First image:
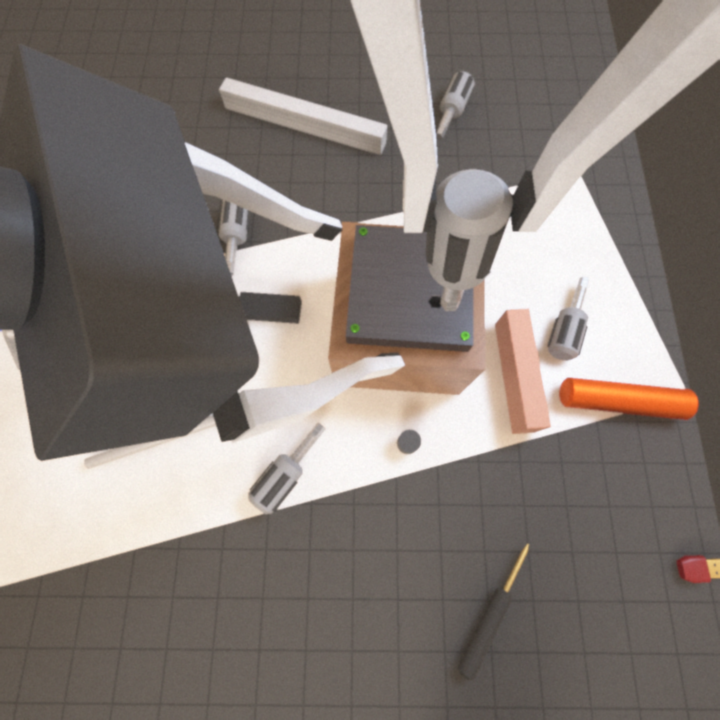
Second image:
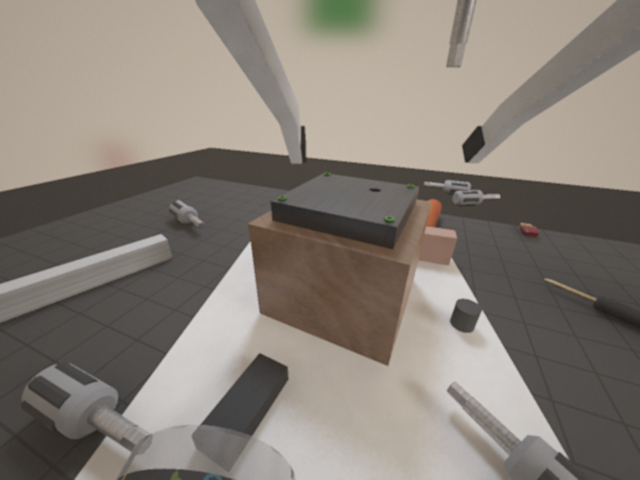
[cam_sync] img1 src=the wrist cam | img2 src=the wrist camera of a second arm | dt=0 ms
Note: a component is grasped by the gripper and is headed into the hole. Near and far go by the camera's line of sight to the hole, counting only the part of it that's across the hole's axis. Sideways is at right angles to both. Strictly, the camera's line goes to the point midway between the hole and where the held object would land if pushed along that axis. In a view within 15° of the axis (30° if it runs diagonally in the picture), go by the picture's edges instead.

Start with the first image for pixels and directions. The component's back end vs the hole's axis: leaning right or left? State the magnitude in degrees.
Left, 6°
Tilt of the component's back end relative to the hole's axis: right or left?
Left
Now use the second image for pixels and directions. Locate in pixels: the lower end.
[453, 67]
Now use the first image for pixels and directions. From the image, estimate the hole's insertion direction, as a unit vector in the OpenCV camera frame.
[0.00, 0.29, 0.96]
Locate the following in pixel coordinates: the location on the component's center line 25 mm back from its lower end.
[455, 277]
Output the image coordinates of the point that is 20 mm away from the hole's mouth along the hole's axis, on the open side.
[441, 287]
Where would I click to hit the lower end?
[450, 304]
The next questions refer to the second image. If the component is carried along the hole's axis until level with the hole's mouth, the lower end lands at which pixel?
[424, 199]
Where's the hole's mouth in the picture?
[374, 189]
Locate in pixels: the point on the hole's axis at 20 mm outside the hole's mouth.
[378, 161]
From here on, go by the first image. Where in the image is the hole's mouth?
[435, 301]
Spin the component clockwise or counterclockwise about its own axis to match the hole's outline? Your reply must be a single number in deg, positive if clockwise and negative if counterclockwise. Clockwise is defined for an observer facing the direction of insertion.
4
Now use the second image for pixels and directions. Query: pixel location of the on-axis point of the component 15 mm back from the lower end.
[460, 31]
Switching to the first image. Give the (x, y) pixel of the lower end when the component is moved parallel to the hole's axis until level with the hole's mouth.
[426, 353]
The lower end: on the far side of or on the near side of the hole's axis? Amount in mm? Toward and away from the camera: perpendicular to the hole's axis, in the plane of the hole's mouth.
Near side, 34.5 mm
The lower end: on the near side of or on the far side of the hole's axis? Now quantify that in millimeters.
Near side, 34.5 mm
